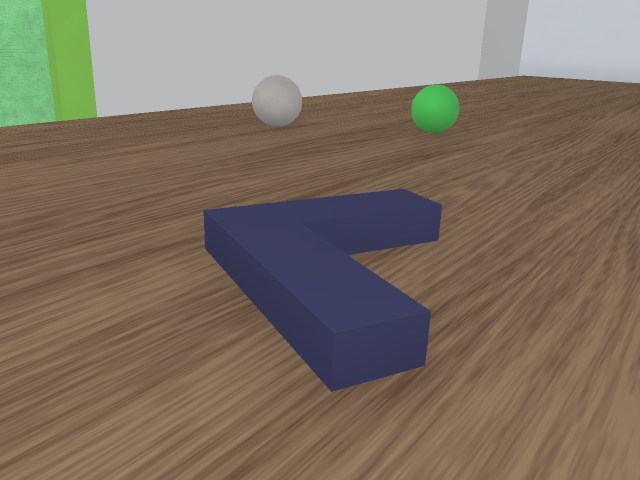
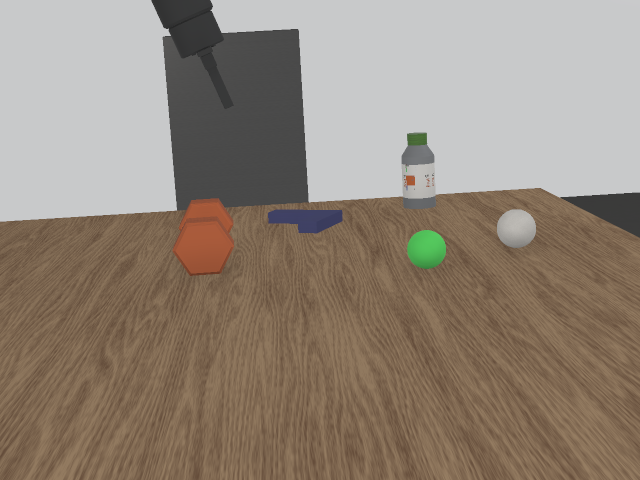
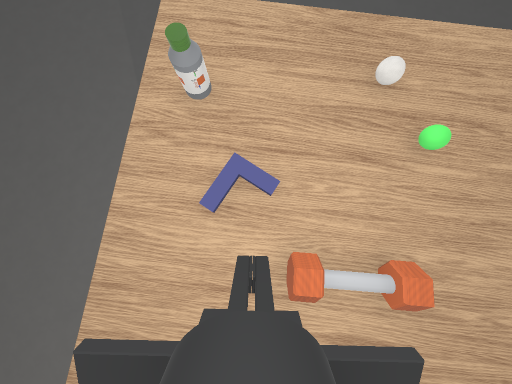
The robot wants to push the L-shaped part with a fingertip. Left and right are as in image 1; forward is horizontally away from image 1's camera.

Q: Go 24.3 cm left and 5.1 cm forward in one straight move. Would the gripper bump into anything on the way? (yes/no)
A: no
